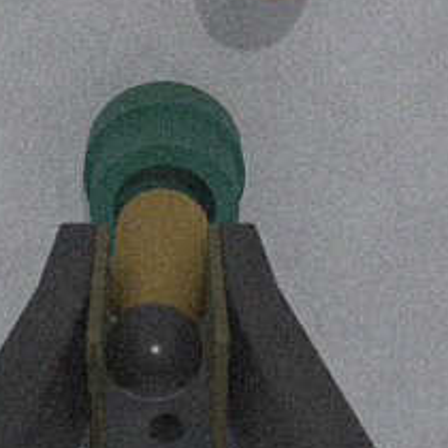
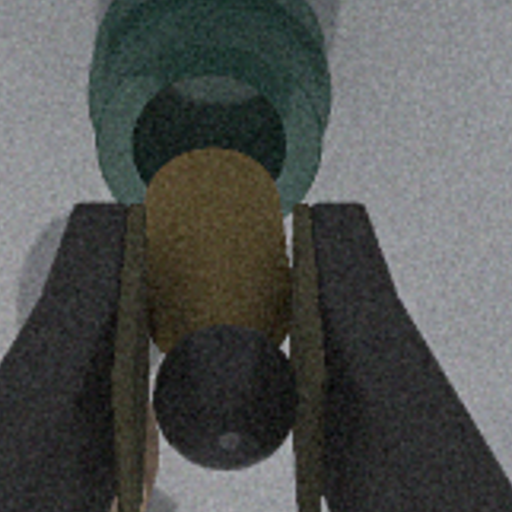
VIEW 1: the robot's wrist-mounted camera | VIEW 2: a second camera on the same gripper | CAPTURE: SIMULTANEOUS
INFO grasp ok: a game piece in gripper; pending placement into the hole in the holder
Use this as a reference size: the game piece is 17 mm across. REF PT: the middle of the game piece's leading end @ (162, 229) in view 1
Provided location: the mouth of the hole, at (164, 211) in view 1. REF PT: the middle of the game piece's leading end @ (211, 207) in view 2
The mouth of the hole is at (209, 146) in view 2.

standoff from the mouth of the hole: 12 mm
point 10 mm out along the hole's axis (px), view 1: (164, 235)
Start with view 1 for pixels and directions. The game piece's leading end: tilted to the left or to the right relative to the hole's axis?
right
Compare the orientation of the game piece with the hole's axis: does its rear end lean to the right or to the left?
left
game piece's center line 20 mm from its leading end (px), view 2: (218, 292)
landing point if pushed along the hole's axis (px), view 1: (162, 199)
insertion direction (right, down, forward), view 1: [0.00, -0.49, 0.87]
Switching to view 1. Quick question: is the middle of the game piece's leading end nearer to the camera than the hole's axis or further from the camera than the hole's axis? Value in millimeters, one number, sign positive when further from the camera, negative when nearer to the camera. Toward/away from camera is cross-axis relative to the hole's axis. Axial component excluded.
-2
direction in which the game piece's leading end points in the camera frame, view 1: [0.04, -0.48, 0.88]
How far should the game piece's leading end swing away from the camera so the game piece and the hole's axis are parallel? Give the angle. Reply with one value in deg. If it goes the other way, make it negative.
-0.7
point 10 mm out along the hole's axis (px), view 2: (208, 182)
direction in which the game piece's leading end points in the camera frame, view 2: [-0.04, -0.50, 0.86]
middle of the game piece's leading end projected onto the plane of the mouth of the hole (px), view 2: (212, 164)
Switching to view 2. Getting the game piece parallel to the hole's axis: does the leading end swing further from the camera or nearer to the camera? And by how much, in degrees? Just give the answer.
0.7 deg further
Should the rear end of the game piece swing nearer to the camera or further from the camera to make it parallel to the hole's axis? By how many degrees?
0.7 deg nearer
